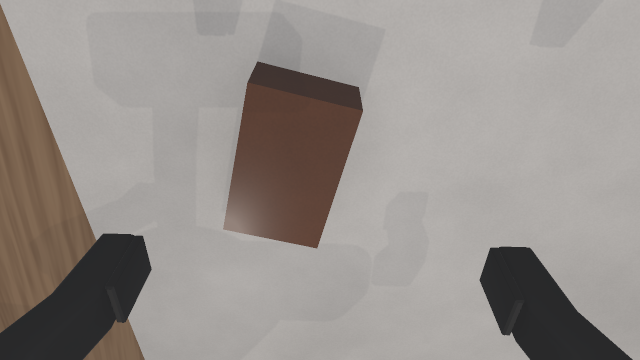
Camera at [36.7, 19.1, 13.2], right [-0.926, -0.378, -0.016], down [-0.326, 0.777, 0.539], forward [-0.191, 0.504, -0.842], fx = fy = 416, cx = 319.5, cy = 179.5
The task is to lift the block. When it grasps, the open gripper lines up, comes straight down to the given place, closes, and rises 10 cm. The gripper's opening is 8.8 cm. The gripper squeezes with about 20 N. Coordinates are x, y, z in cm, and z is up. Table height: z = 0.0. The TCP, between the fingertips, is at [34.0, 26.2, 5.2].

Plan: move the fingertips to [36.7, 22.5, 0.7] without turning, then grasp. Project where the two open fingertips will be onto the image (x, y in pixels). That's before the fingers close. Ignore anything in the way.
[135, 33] and [432, 43]

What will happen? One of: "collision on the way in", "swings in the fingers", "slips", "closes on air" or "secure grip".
closes on air

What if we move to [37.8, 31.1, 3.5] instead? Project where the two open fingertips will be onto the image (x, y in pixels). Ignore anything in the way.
[28, 284] and [290, 293]

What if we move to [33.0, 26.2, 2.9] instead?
[207, 211] and [487, 220]
